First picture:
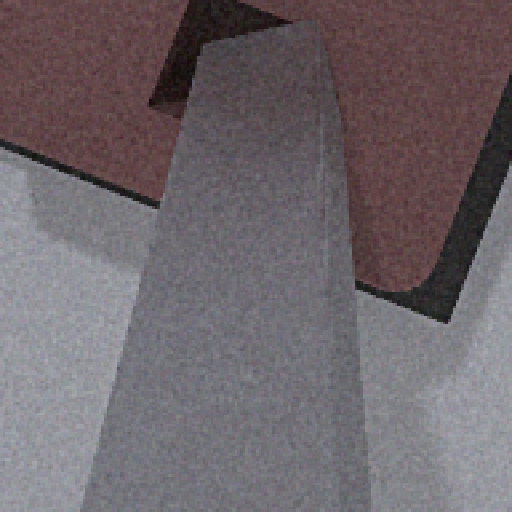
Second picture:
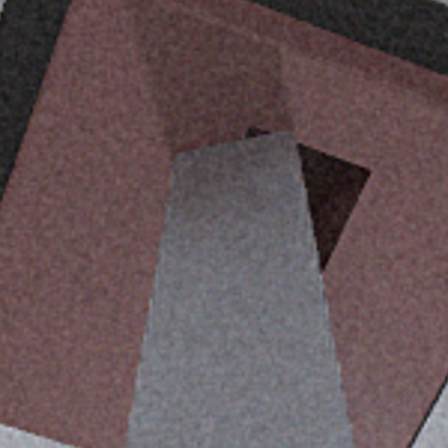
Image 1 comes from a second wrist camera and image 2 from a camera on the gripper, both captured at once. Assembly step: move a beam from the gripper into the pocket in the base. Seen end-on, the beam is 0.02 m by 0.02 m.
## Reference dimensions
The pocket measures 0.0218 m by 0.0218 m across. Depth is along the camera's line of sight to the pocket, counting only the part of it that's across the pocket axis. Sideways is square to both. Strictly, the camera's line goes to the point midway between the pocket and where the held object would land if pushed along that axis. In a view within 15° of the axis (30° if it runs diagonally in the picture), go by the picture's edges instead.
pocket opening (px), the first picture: (232, 69)
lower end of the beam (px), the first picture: (271, 89)
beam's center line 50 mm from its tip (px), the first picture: (260, 242)
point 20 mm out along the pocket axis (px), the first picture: (215, 104)
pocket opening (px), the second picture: (285, 206)
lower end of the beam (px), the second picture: (244, 200)
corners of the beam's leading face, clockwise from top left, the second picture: (172, 154), (293, 128), (316, 245), (197, 268)
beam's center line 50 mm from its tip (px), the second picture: (247, 308)
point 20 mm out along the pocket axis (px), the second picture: (297, 254)
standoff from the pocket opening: 0.0032 m
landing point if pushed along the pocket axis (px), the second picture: (243, 193)
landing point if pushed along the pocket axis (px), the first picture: (273, 84)
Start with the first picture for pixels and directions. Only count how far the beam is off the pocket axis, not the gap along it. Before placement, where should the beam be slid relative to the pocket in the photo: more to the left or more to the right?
It should be slid more to the left.
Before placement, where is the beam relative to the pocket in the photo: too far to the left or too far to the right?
It's too far to the right.
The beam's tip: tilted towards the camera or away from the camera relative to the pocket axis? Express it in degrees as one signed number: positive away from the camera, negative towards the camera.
-4
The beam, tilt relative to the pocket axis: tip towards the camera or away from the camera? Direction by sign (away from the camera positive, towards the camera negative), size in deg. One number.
-4
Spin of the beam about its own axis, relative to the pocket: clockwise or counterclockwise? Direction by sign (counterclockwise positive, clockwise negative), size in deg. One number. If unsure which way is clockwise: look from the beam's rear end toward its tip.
34
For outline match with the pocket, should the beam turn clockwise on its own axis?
yes
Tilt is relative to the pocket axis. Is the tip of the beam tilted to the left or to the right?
The tip is tilted to the left.
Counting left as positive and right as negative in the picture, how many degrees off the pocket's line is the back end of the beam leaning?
-5°
